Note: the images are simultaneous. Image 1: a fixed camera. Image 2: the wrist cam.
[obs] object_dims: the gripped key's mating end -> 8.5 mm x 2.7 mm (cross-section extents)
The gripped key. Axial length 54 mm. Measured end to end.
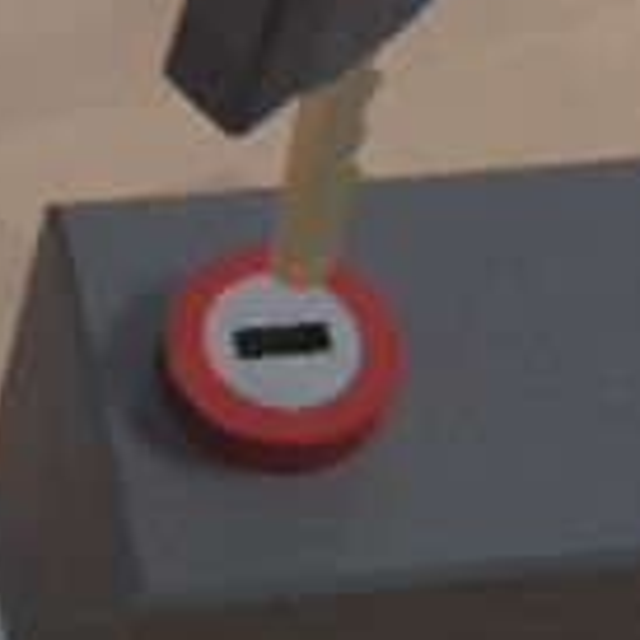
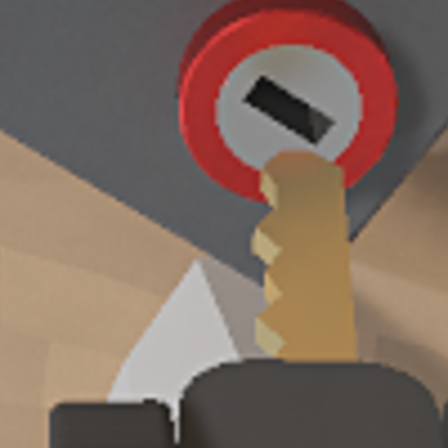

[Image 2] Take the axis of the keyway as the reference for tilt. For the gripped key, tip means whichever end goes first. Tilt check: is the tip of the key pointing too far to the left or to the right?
right
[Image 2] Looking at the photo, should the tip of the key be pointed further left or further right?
It should be pointed further left.
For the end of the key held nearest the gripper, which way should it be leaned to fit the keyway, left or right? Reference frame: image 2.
right
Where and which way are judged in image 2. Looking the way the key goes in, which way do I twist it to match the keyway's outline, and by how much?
Clockwise, 34°
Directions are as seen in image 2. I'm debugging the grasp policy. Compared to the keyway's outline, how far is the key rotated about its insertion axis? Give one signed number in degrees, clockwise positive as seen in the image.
-34°
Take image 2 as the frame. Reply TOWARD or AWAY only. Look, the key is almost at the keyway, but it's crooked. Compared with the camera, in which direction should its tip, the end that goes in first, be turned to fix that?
AWAY
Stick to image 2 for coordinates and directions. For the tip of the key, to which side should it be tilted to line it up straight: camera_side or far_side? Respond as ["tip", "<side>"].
["tip", "far_side"]
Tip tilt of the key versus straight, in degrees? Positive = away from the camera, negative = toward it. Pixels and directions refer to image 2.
-5°
